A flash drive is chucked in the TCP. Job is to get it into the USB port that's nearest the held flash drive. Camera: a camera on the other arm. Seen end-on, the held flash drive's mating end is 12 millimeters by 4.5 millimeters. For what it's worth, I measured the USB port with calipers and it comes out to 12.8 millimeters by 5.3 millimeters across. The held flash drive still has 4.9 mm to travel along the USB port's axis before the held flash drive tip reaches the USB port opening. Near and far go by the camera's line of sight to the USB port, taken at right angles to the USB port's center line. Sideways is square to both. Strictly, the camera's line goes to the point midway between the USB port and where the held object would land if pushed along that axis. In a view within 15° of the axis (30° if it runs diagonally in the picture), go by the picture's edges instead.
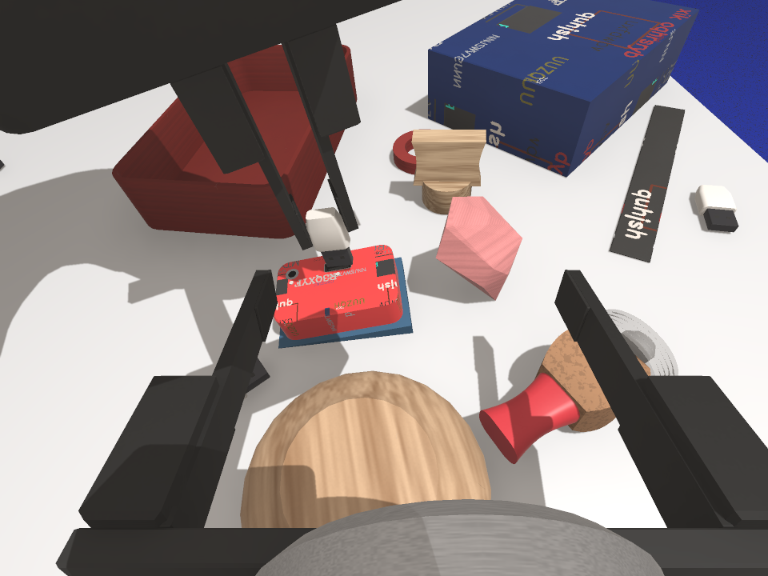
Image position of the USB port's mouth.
[337, 265]
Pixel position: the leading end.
[340, 262]
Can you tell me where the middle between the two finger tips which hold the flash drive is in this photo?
[326, 229]
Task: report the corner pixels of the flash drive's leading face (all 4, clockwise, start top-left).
[328, 260], [353, 257], [352, 265], [327, 267]
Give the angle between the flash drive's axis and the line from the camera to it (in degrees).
44
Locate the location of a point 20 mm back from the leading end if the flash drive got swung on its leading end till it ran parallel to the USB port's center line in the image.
[327, 232]
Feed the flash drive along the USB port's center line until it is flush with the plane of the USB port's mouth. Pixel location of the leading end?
[343, 269]
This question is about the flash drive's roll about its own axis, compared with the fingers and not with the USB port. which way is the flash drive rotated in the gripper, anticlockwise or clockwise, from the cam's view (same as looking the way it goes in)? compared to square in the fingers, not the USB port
clockwise
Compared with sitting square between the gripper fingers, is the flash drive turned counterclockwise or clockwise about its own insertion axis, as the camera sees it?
Clockwise
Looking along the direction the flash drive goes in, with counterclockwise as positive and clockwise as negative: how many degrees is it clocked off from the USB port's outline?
-7°
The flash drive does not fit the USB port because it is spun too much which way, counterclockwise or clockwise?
clockwise
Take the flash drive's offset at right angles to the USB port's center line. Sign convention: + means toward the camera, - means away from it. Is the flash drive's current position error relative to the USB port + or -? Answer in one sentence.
The error is +.
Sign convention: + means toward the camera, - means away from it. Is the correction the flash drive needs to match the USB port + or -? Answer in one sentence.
The correction is -.
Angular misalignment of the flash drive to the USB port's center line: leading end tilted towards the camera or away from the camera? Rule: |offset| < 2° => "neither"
neither
